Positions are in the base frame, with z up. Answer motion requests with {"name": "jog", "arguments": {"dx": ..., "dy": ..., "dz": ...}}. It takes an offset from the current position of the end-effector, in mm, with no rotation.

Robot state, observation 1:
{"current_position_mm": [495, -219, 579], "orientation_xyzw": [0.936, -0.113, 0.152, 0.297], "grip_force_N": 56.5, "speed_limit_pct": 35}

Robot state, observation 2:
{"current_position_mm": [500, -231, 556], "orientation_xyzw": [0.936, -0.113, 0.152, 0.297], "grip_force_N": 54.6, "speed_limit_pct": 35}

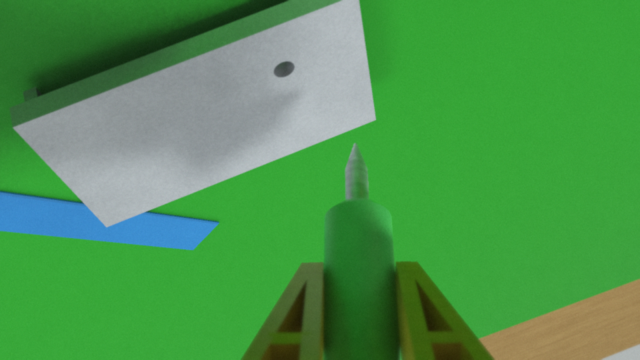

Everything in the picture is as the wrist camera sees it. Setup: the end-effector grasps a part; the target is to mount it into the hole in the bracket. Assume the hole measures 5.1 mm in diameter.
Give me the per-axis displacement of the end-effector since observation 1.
[5, -12, -23]
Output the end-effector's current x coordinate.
500 mm
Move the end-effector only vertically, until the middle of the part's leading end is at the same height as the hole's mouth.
{"name": "jog", "arguments": {"dx": 0, "dy": 0, "dz": -26}}
